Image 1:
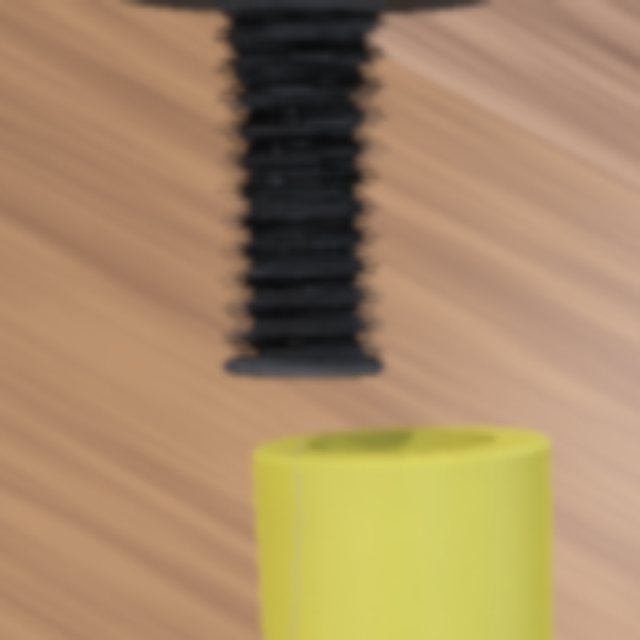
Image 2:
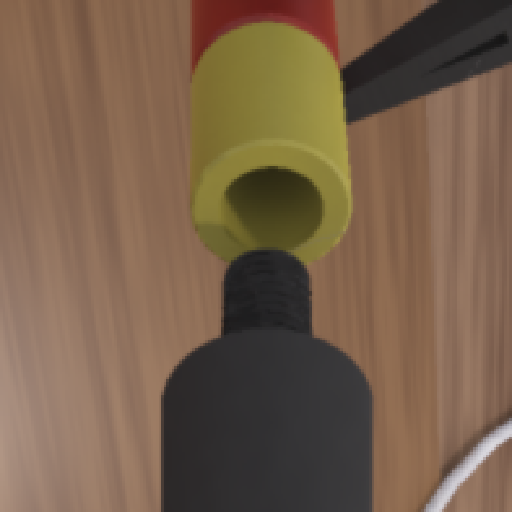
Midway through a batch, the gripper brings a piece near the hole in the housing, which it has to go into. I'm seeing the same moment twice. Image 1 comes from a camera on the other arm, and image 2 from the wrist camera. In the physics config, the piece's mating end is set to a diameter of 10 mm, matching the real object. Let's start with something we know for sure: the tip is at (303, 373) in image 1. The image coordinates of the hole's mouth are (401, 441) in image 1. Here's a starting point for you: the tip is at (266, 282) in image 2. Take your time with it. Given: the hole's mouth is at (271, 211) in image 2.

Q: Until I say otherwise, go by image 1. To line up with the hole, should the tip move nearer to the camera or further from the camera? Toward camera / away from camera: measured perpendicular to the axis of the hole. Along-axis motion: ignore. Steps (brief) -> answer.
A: Image 1: tip at (303, 373), hole at (401, 441)
Image 2: tip at (266, 282), hole at (271, 211)
Let g be the gap along the axis, d the offset away from image 1's camera, and s the offset to the right in image 1
s ≈ -5.5 mm
In image 1 it looks 4.1 mm out along the axis: 0.99 g + 0.11 d = 4.1
In image 2 it looks -0.8 mm across the axis (right is positive): -0.91 d - 0.42 s = -0.8
Solving: g = 3.8 mm, d = 3.4 mm
Answer: Nearer
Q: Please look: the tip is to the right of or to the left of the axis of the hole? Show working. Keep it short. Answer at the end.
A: Tip at (303, 373), hole at (401, 441)
Gap along the axis ≈ 3.7 mm
Pushed straight in, it lands at (307, 438)
Its miss has a component of 93.6 px to the left
Scale that way ≈ 16.97 px/mm
Offset = 93.6 / 16.97 = 5.5 mm
Answer: Left
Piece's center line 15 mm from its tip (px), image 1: (301, 96)
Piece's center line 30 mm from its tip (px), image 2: (267, 483)
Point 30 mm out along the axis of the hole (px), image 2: (279, 415)
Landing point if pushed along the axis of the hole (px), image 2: (265, 259)
